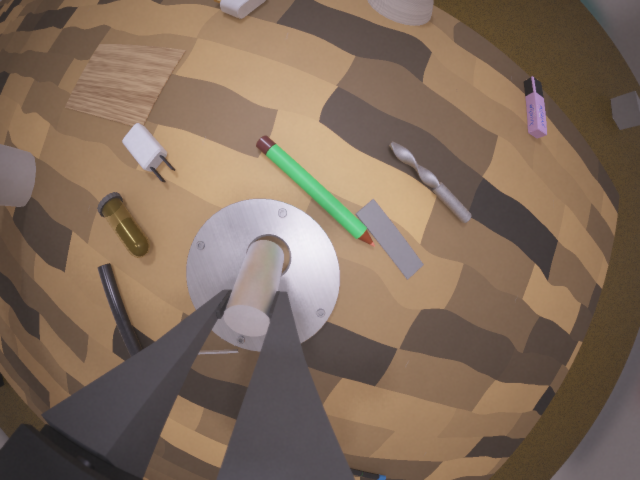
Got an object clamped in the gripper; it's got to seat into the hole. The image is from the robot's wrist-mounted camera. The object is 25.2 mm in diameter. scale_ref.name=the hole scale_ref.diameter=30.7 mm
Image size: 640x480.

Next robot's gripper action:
Tilt the object's rear end 4° to the right and 29° toward the top of the picture, pivoting on its tip. Shift the object 2.7 mm toward the bottom of the picture. Then guide it straight in.
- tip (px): [265, 255]
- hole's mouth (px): [268, 257]
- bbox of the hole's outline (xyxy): [247, 236, 289, 278]
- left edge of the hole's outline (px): [247, 257]
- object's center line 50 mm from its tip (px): [250, 311]
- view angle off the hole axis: 10°
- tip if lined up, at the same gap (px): [266, 259]
